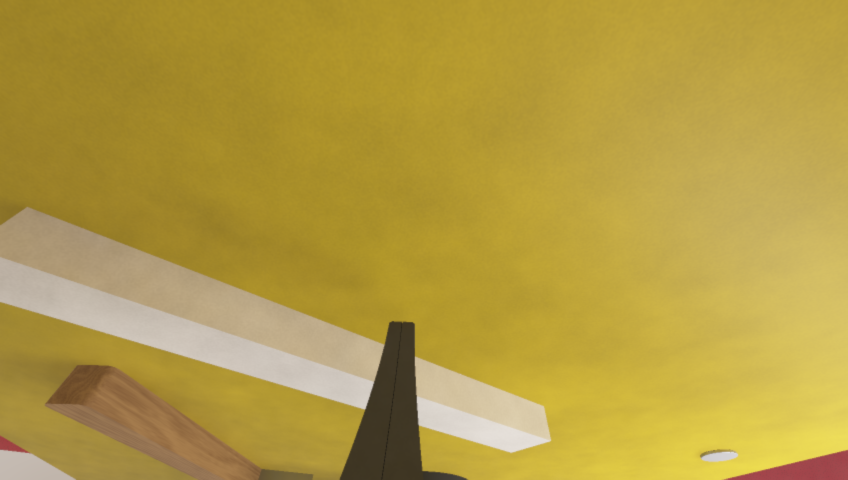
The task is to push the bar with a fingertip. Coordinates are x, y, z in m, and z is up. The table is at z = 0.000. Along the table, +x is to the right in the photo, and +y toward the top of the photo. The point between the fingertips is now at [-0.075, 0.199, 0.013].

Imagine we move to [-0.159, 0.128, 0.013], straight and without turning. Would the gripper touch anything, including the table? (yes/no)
yes

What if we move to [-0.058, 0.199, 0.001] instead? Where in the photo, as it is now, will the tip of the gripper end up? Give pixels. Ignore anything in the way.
[448, 299]

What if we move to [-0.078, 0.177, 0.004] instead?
[399, 332]

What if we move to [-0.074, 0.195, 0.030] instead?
[401, 373]

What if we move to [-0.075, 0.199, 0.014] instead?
[402, 325]

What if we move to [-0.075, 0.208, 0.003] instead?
[403, 287]
